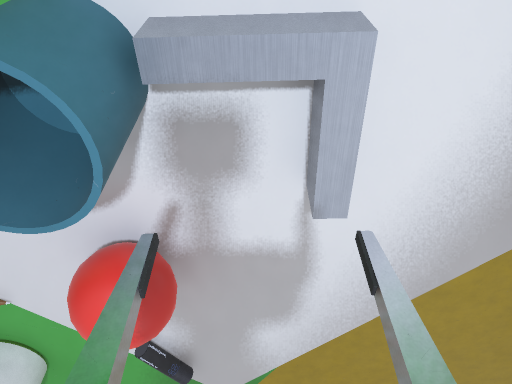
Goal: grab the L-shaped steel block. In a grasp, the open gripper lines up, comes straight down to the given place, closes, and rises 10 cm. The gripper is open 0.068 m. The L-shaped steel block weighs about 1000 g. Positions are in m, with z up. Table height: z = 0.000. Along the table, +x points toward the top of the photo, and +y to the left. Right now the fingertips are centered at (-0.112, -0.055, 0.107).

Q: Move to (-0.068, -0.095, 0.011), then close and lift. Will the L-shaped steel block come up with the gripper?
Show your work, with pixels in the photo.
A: Open fingertips: (268, 22) and (413, 20)
Their height above the table: 0.011 m
Way in: a finger hits the L-shaped steel block at (269, 33).
Answer: No
